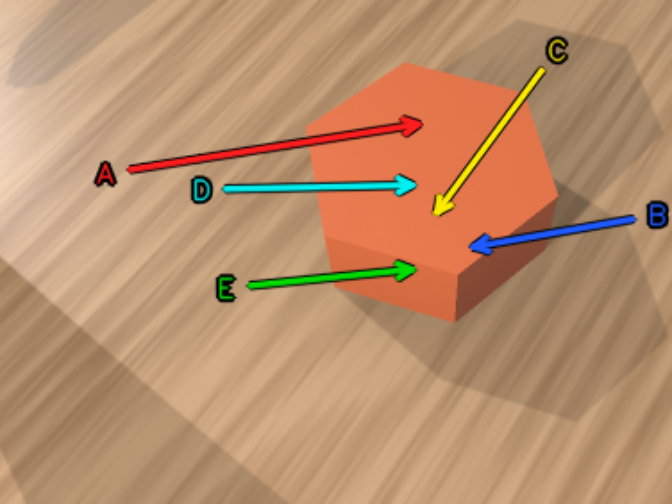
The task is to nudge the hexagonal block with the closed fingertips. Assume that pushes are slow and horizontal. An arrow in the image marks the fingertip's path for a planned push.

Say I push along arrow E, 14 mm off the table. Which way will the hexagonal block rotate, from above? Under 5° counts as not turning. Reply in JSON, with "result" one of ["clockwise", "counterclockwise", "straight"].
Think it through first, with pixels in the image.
The push goes from (250, 285) to (412, 269).
In the image, it goes mostly right.
The center of mass is at (429, 190).
The push's line passes below the center of mass.
Pushing right, below the center of mass, turns it counterclockwise.
Answer: {"result": "counterclockwise"}
